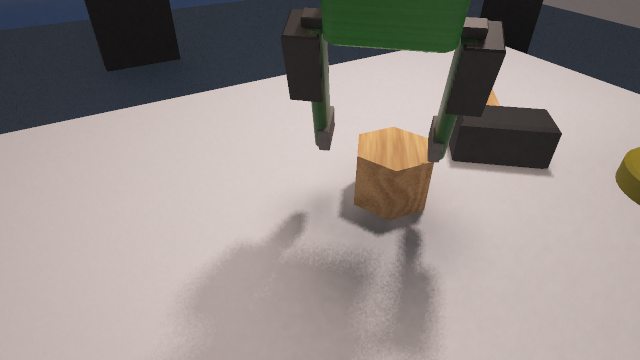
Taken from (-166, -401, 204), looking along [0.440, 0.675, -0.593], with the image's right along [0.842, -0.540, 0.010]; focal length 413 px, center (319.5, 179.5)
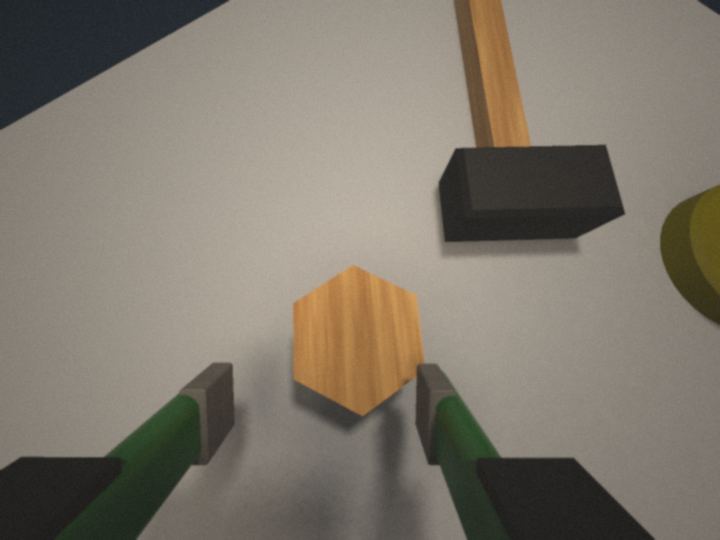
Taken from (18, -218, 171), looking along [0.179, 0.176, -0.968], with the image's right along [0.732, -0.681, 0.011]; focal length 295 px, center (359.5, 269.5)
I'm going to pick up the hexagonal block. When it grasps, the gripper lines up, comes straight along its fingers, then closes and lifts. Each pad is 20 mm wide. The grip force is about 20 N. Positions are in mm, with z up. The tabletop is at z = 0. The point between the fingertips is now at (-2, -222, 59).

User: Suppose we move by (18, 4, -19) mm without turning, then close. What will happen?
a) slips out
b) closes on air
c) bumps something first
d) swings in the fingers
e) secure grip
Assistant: e

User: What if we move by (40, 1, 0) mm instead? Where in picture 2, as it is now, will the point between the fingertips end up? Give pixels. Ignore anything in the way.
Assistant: (401, 314)
